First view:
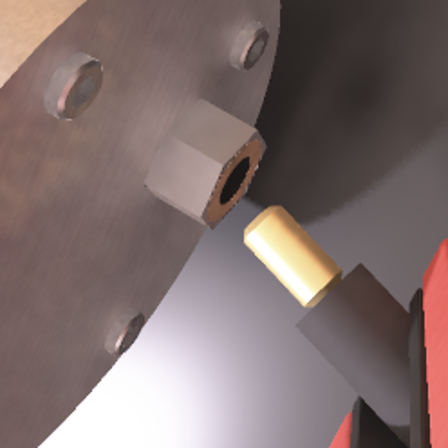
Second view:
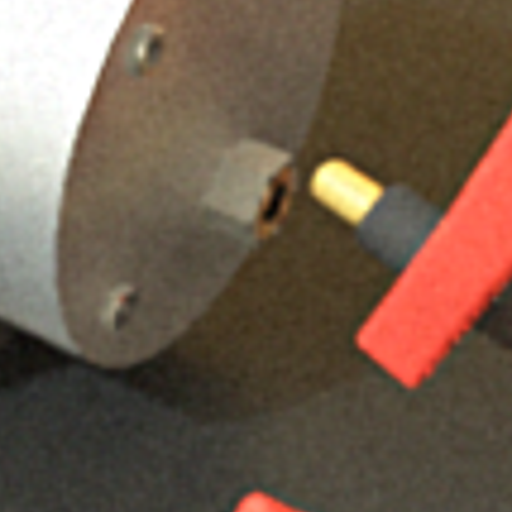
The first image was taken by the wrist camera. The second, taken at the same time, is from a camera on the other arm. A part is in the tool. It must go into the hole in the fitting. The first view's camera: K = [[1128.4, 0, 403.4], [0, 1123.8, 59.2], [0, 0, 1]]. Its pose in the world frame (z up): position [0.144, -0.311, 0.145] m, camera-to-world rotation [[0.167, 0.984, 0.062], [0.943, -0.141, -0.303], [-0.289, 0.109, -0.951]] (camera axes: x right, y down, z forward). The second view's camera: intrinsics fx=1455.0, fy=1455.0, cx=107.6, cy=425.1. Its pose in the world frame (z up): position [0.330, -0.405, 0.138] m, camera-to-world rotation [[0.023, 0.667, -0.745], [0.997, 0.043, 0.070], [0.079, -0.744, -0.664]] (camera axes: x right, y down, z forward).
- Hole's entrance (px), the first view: (234, 180)
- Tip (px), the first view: (257, 218)
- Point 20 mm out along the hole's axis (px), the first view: (386, 268)
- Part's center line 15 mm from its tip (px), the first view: (354, 321)
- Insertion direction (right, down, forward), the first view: [-0.86, -0.46, 0.21]
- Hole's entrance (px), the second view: (275, 203)
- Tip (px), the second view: (324, 177)
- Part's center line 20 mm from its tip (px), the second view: (434, 253)
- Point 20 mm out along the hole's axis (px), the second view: (406, 258)
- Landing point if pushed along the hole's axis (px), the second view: (283, 160)
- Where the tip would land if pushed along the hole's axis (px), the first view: (209, 190)
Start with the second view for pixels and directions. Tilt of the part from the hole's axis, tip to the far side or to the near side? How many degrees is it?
15.0 degrees to the far side
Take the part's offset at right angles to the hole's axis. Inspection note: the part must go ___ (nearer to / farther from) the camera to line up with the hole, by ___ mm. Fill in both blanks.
Farther from, 3.3 mm
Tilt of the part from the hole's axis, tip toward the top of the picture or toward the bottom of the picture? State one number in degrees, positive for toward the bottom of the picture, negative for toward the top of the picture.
-10.2
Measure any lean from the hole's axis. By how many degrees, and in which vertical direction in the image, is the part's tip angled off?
10.2° up
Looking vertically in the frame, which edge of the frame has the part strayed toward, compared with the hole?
The top edge
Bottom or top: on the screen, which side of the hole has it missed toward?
top
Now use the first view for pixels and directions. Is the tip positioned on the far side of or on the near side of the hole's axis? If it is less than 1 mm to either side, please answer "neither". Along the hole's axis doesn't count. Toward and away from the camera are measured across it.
Near side
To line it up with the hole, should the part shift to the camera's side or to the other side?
the other side
